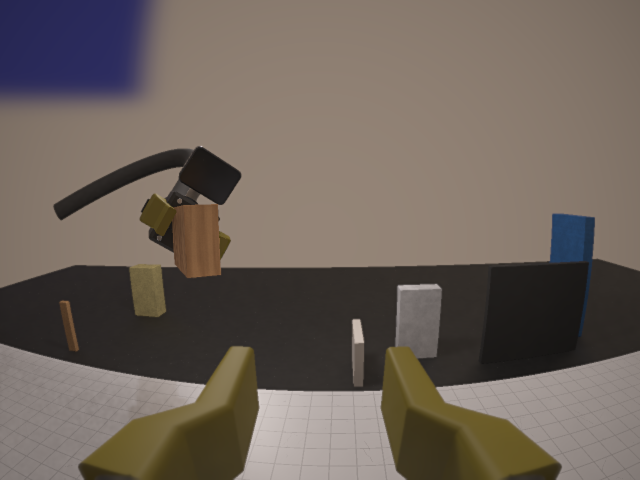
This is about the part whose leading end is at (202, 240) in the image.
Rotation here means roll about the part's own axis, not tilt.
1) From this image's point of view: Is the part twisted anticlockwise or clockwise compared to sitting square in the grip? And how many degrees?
Anticlockwise, 31.6°

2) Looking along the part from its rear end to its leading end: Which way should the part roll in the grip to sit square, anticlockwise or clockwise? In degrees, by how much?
Anticlockwise, 31.6°
